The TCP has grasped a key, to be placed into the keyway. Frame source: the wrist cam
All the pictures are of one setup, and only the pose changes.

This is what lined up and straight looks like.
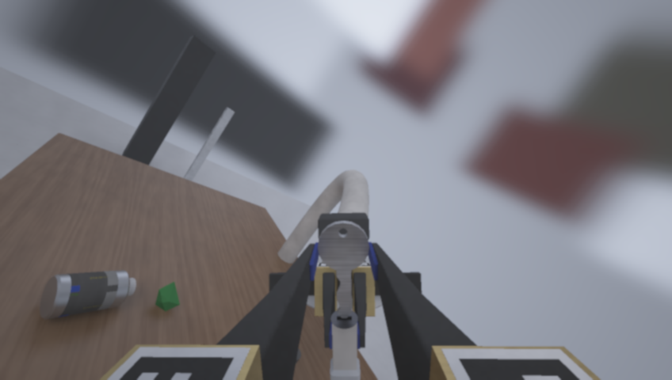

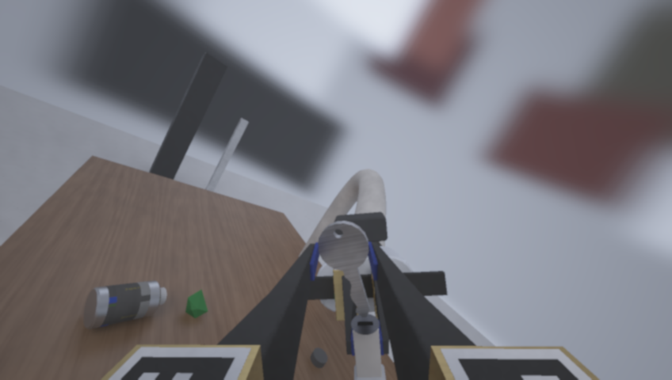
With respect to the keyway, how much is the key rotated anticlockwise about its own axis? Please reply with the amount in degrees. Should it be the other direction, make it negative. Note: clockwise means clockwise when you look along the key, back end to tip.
-5
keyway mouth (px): (365, 323)
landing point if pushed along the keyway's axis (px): (364, 318)

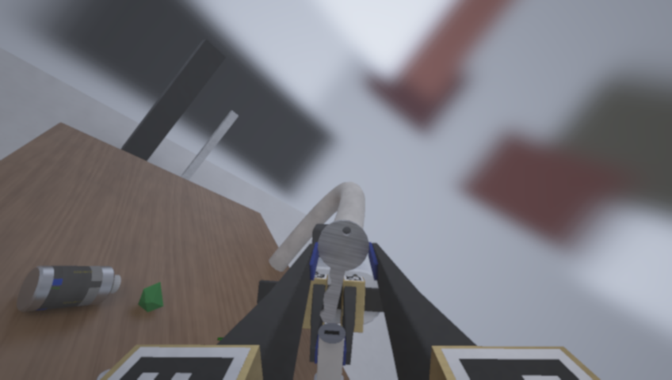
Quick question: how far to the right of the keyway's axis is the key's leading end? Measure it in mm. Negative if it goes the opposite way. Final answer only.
-3.1
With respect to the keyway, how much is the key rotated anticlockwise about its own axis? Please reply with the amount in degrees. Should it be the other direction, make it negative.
0
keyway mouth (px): (331, 332)
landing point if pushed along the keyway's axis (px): (324, 336)

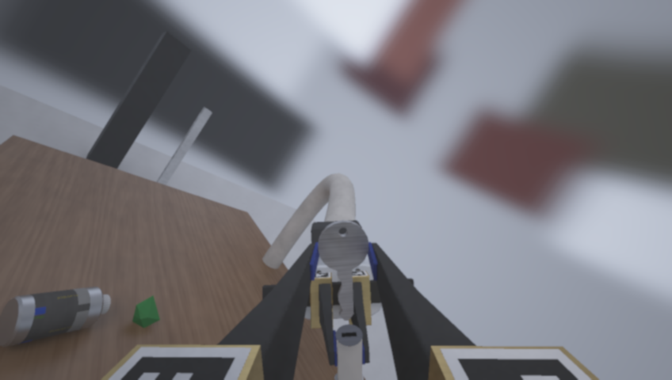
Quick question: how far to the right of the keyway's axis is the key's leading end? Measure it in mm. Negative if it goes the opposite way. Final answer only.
-1.2
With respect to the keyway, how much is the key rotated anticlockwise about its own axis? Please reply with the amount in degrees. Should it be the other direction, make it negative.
3
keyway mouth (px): (349, 334)
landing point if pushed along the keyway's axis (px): (346, 335)

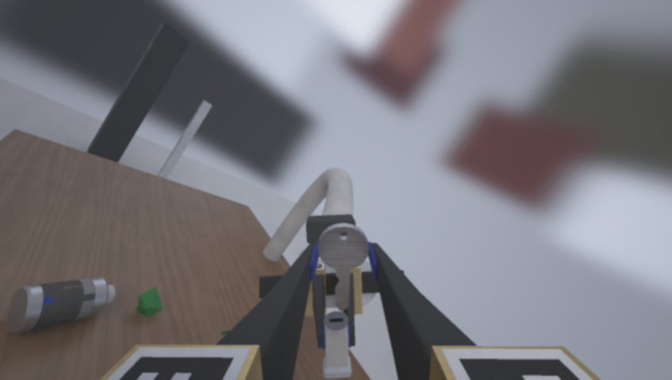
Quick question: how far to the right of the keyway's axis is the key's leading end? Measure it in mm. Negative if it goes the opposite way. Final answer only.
2.8
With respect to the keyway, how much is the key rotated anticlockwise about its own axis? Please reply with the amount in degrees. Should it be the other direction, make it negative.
-4
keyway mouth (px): (336, 320)
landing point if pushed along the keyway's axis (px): (341, 322)

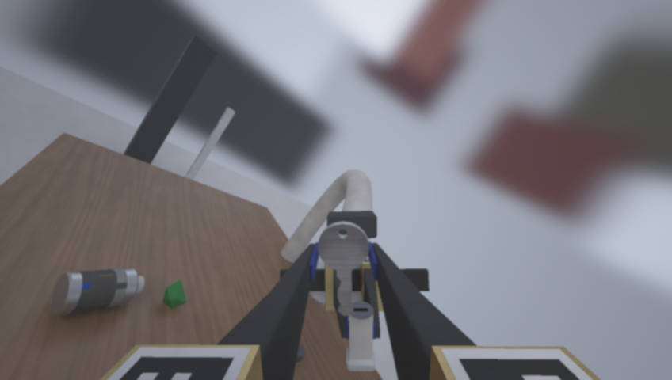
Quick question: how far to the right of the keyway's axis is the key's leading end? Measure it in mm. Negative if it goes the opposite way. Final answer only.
-7.4
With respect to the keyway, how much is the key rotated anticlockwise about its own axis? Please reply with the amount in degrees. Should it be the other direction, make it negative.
-1
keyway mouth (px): (360, 309)
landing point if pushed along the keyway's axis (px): (345, 314)

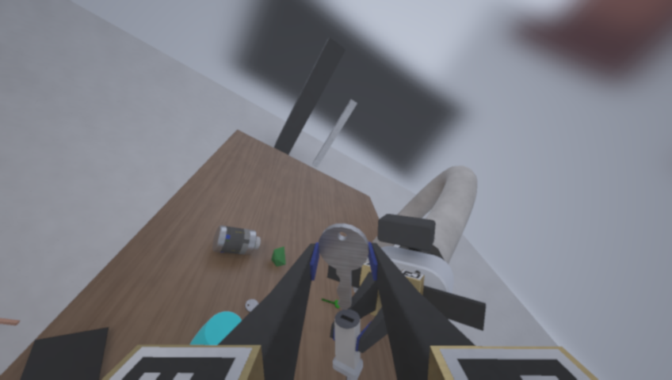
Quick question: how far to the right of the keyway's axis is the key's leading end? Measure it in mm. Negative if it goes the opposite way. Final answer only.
-1.3
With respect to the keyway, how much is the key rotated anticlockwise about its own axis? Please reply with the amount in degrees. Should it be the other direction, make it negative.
16
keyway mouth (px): (347, 318)
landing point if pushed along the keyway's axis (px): (344, 319)

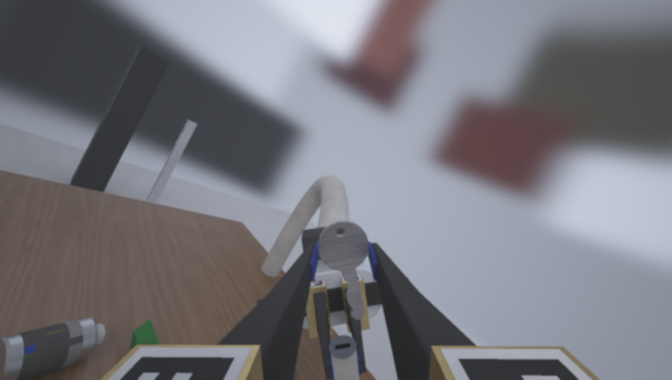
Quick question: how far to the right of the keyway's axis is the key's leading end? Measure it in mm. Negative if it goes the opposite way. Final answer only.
8.7
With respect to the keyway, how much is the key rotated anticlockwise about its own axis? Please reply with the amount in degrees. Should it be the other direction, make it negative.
-1
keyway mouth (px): (342, 346)
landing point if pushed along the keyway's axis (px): (361, 341)
